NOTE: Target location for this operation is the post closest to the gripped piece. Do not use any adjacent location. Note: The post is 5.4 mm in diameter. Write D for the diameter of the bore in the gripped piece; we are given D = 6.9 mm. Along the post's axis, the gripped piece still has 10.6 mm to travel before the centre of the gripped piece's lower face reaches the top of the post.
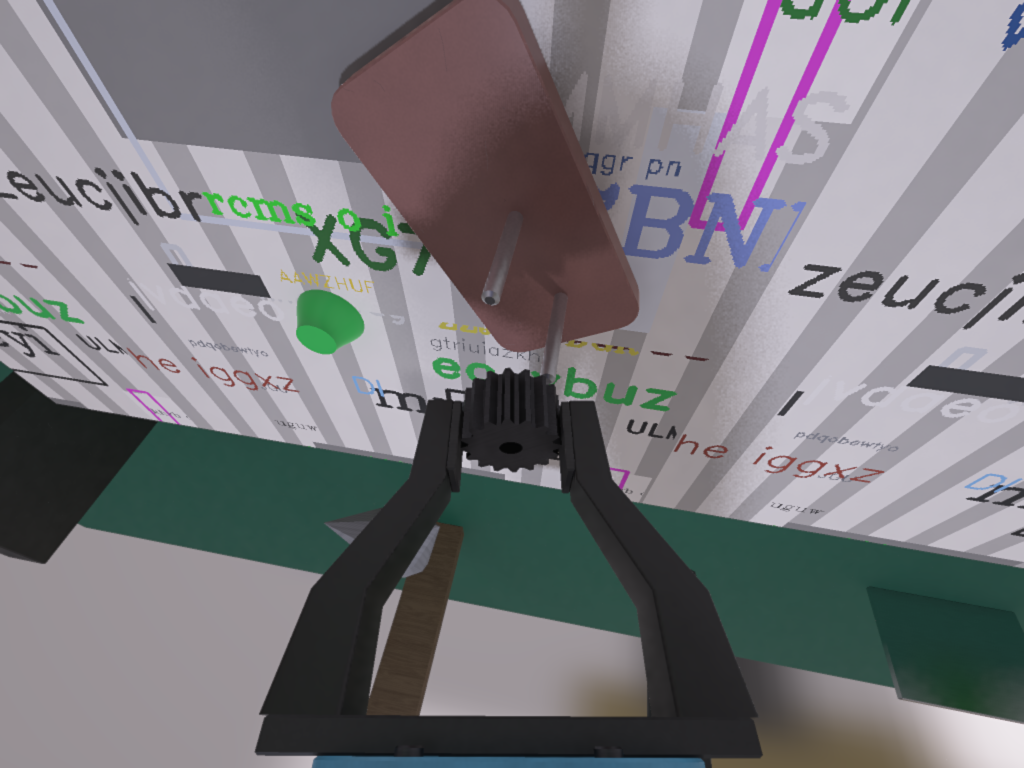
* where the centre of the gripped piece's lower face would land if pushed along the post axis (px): [516, 373]
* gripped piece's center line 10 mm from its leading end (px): [511, 424]
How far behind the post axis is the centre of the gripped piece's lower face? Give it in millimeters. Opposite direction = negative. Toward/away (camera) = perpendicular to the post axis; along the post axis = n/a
-1
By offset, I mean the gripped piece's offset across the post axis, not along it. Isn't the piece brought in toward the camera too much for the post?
Yes
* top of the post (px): [546, 381]
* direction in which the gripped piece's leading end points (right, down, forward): [0.00, -0.78, 0.63]
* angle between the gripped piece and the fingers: 0.0 degrees
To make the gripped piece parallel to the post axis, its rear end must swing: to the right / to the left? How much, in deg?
9.8 degrees left
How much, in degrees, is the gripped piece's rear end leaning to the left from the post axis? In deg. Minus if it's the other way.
-9.8
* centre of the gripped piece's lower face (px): [511, 398]
